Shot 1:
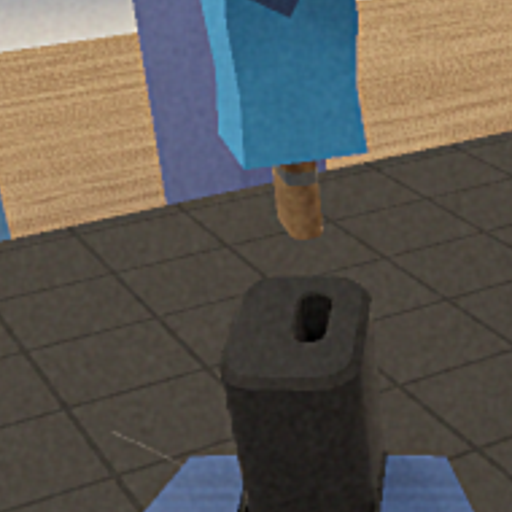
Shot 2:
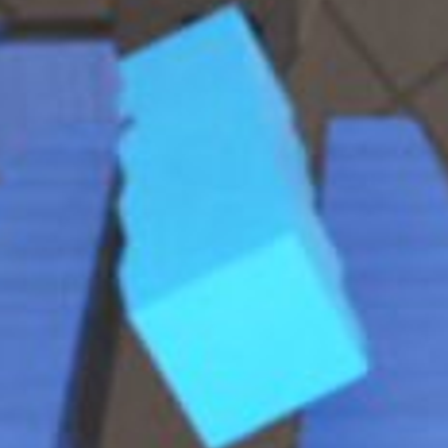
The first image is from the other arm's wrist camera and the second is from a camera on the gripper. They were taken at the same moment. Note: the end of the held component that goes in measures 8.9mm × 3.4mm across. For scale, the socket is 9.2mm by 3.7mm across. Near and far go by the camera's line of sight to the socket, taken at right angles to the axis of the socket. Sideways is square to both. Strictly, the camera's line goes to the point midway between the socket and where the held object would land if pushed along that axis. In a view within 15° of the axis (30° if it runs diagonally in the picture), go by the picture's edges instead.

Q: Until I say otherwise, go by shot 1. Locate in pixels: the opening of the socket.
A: (312, 315)
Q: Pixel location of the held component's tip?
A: (300, 225)
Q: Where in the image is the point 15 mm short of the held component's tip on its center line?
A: (285, 82)
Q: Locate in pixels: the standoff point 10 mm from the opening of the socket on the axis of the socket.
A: (302, 240)
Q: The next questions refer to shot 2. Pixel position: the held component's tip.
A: (201, 63)
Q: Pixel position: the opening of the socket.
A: (218, 31)
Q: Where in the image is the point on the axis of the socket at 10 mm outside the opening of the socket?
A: (204, 58)
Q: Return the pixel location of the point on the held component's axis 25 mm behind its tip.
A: (214, 138)
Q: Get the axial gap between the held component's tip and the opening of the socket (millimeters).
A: 11.9
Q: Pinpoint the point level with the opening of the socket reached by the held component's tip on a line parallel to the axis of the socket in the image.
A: (218, 31)
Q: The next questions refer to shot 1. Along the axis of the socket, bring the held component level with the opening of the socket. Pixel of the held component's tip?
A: (312, 315)
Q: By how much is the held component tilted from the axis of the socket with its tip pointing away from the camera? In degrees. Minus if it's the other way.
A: -12
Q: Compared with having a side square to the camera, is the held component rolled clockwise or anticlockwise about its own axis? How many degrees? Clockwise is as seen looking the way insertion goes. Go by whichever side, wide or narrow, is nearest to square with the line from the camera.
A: 12° anticlockwise
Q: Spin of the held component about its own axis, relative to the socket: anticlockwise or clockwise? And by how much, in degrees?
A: 23° anticlockwise
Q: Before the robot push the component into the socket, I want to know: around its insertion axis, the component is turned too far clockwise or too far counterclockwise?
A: Too far counterclockwise
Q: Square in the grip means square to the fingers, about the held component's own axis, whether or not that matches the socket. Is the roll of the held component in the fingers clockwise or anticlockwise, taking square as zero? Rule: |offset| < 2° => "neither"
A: Anticlockwise
